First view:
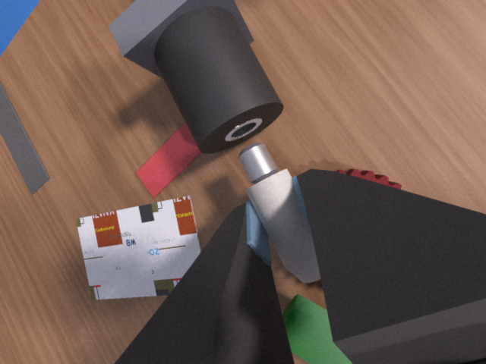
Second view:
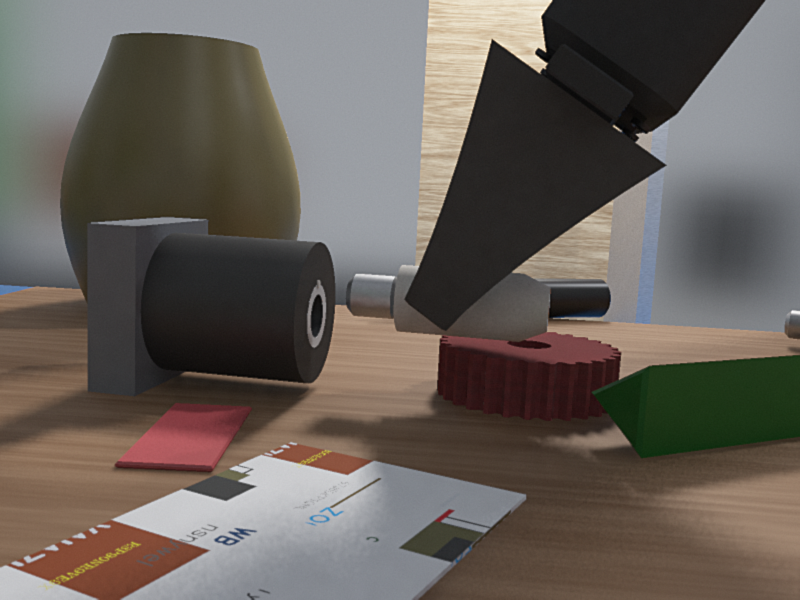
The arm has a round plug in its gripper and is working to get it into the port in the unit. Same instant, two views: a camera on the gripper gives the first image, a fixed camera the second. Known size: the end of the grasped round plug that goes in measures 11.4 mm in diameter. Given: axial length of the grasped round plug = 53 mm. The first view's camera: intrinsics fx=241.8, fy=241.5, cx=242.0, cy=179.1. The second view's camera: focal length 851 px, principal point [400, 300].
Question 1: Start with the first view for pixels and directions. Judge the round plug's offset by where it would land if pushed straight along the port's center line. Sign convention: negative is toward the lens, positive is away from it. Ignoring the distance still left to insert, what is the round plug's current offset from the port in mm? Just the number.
-6
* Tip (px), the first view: [249, 147]
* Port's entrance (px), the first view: [243, 130]
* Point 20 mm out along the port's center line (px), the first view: [266, 172]
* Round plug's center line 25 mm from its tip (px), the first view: [279, 205]
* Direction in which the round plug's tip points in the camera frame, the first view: [-0.46, -0.88, 0.10]
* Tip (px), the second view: [349, 294]
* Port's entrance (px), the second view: [316, 315]
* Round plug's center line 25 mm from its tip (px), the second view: [441, 301]
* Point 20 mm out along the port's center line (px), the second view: [388, 321]
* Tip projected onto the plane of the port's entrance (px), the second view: [317, 291]
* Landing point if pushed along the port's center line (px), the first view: [238, 127]

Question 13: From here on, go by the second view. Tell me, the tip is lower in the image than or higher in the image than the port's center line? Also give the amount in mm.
7 mm higher

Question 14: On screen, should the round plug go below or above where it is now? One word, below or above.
below

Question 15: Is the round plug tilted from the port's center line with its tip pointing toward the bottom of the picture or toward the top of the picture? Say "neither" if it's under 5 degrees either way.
neither
